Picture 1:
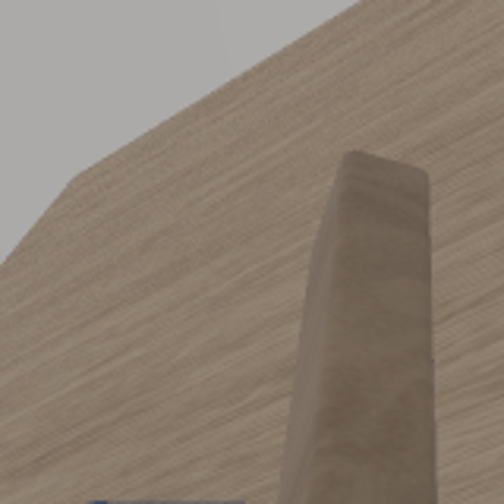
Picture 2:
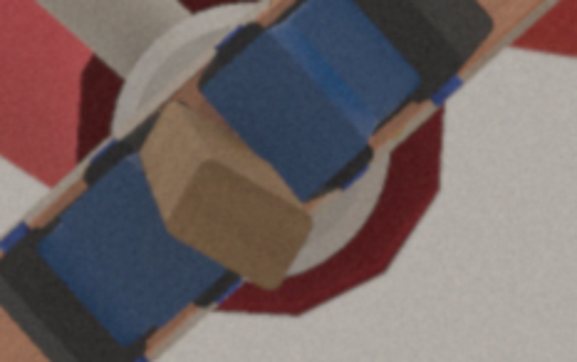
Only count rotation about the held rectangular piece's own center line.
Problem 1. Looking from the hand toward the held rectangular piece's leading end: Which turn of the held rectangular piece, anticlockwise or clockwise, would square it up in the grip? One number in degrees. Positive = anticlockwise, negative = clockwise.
17.6
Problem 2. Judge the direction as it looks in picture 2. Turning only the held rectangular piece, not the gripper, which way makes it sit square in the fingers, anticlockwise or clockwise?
clockwise
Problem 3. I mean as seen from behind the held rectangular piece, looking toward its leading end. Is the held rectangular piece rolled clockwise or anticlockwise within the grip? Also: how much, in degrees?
clockwise, 17.6°
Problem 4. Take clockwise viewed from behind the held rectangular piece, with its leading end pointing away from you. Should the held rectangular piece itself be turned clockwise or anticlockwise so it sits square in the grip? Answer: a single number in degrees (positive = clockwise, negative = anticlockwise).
-17.6
